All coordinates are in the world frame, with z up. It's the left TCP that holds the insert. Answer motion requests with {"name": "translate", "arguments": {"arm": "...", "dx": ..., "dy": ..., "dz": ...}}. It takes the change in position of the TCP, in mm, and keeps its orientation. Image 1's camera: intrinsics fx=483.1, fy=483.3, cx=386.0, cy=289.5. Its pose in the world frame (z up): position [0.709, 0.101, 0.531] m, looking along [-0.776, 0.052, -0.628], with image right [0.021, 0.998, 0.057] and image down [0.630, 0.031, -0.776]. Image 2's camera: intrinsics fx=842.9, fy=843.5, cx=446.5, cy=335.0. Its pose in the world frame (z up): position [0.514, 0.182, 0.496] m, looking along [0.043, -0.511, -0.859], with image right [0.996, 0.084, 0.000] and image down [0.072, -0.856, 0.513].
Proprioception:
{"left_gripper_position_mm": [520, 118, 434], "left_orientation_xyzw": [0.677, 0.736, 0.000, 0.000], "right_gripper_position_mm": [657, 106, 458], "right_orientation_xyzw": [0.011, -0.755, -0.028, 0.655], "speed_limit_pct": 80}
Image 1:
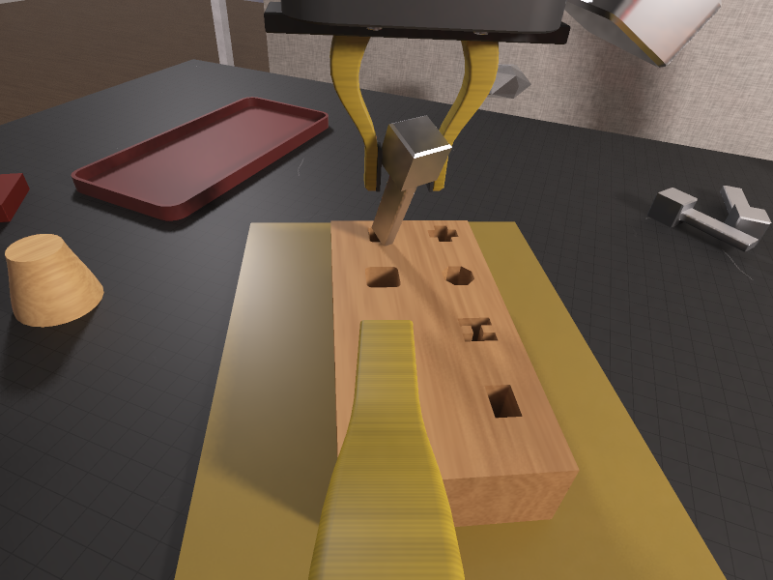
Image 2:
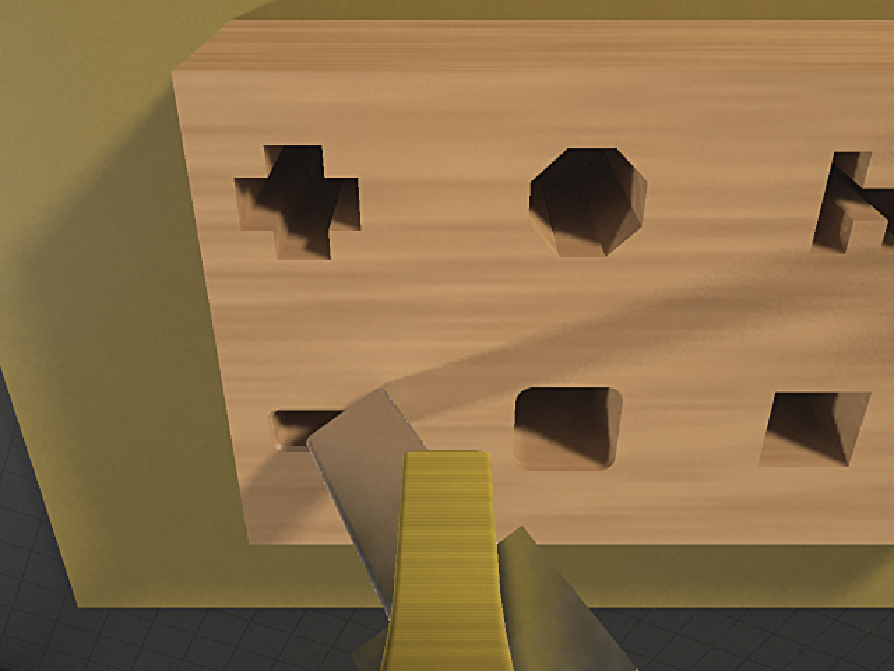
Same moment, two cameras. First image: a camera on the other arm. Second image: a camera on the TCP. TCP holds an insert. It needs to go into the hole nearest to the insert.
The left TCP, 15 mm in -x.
{"name": "translate", "arguments": {"arm": "left", "dx": -15, "dy": 0, "dz": 0}}

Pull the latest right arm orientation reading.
[0.011, -0.755, -0.028, 0.655]
